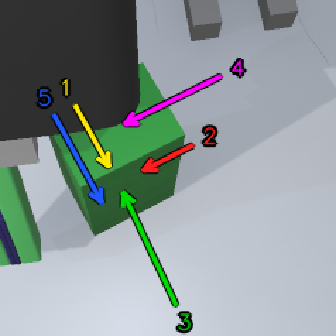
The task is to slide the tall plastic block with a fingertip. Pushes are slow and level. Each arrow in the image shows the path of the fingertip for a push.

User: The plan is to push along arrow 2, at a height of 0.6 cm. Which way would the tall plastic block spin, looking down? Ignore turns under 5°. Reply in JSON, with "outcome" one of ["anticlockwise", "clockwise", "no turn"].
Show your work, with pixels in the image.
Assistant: The push goes from [191, 145] to [143, 170].
In the image, it goes mostly left.
The center of mass is at [115, 159]. Projected to the push's height, it's at [117, 183].
The push's line passes through the center of mass.
Pushing left, through the center of mass, slides it with almost no turn.
Answer: {"outcome": "no turn"}
